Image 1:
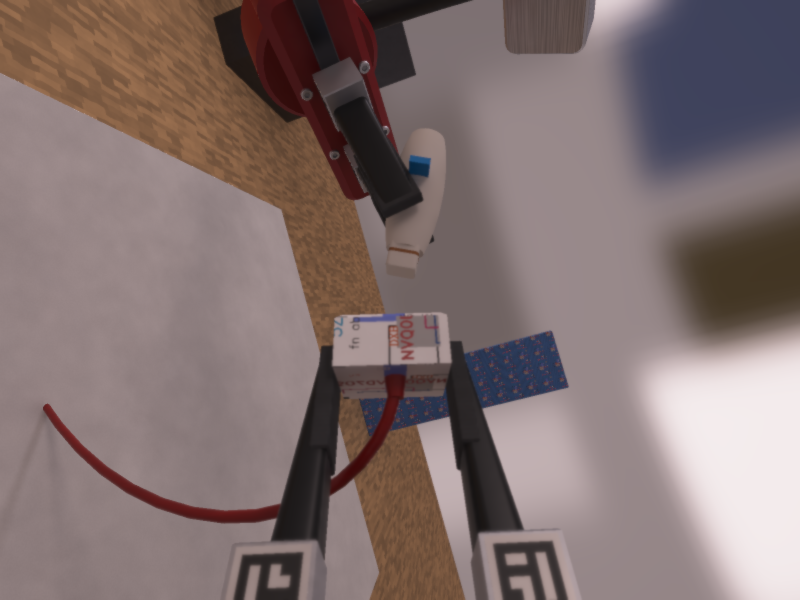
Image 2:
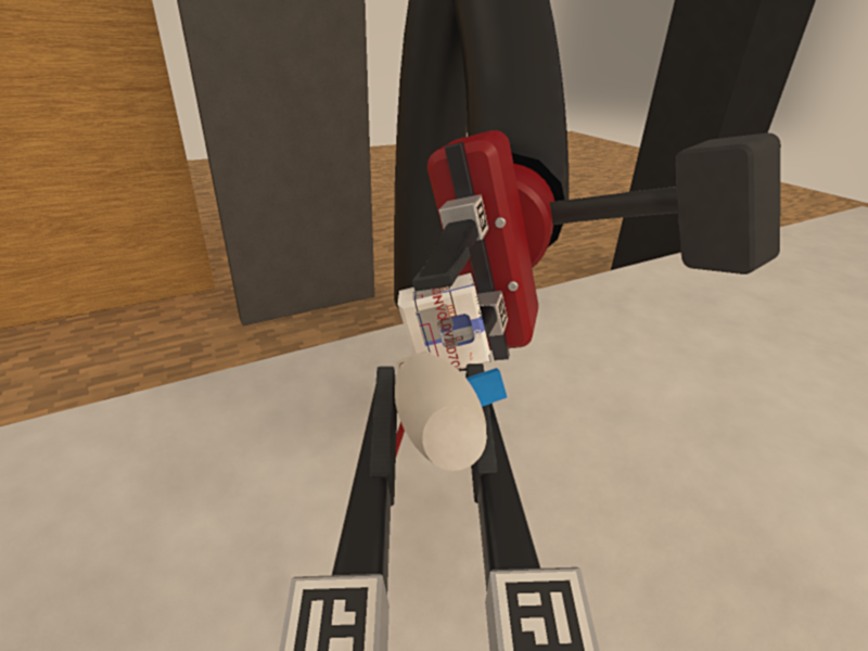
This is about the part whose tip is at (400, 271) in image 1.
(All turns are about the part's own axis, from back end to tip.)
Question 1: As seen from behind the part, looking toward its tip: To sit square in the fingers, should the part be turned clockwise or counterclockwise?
Clockwise
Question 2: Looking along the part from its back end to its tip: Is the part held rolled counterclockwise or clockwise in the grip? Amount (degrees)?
15 degrees counterclockwise
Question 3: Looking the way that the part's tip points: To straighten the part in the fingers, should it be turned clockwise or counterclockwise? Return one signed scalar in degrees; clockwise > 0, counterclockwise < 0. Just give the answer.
15
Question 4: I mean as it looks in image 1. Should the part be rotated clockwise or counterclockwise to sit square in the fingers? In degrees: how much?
15 degrees counterclockwise
